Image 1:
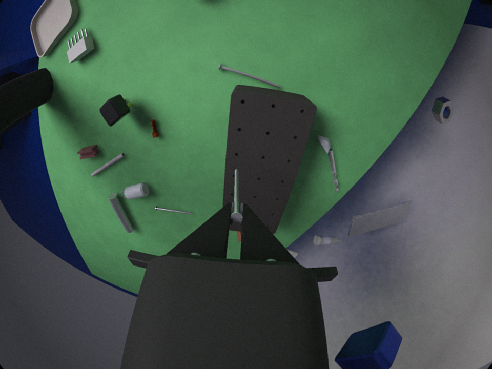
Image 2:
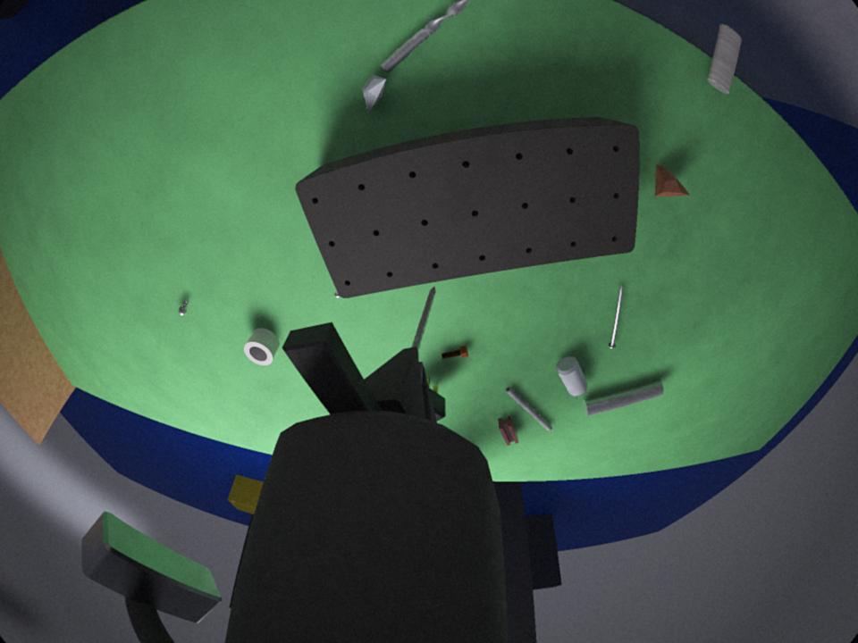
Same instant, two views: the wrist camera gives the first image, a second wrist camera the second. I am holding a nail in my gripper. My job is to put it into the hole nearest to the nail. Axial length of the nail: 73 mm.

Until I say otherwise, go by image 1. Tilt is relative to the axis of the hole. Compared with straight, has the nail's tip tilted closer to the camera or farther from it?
Farther from the camera.

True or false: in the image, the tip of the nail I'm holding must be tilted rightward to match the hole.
True

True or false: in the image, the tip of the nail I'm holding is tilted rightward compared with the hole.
False

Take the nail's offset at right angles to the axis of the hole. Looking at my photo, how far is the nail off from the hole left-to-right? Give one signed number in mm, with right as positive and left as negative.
+1.9 mm

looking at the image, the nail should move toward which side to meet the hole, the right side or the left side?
the left side

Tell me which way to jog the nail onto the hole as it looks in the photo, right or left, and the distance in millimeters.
Left, 1.9 millimeters
